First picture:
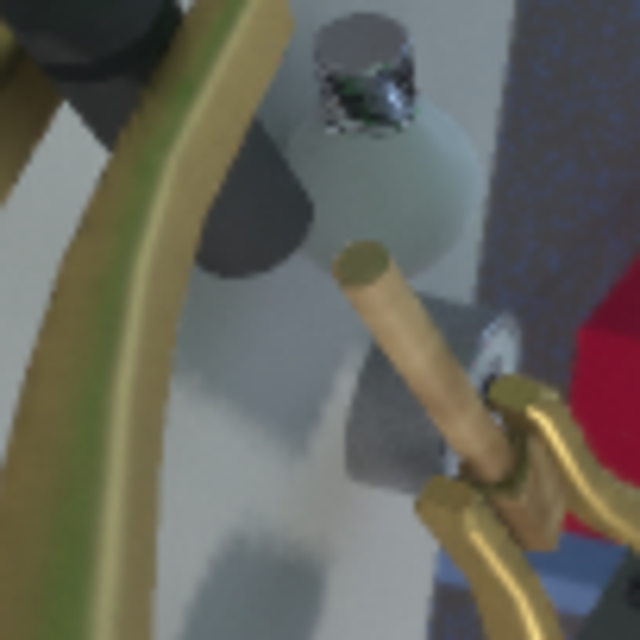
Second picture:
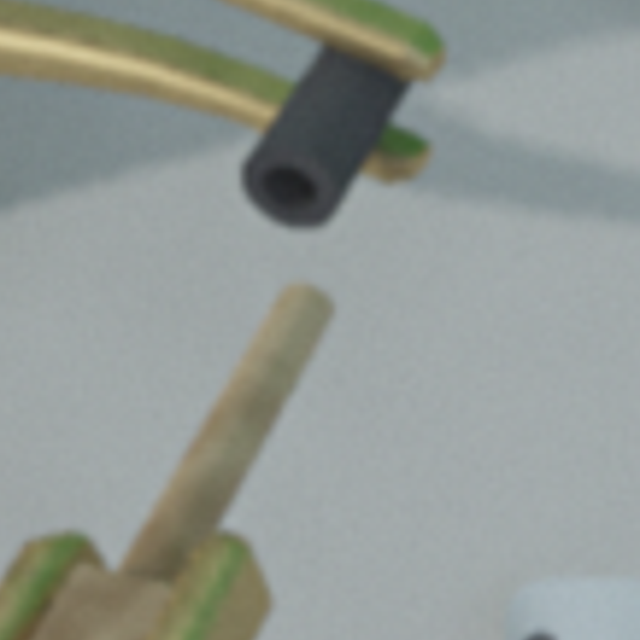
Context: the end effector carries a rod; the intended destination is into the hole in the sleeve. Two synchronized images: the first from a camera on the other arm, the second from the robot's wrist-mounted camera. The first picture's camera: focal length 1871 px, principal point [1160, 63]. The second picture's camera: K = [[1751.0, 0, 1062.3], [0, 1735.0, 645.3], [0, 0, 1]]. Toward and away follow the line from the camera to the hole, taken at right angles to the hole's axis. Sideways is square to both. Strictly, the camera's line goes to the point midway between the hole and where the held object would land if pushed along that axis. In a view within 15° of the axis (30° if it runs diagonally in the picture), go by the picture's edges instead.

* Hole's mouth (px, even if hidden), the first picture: [251, 226]
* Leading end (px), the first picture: [358, 260]
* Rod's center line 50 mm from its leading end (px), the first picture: [530, 518]
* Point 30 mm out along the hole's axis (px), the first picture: [392, 418]
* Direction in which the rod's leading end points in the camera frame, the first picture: [0.00, -0.60, -0.80]
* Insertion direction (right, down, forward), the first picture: [0.00, -0.60, -0.80]
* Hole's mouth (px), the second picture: [289, 189]
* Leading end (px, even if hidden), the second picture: [309, 300]
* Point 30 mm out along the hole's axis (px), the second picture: [162, 391]
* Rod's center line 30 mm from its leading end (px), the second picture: [175, 537]
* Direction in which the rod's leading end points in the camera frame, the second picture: [0.01, -0.70, 0.71]
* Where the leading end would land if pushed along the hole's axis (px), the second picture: [363, 205]
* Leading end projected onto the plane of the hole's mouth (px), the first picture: [285, 152]
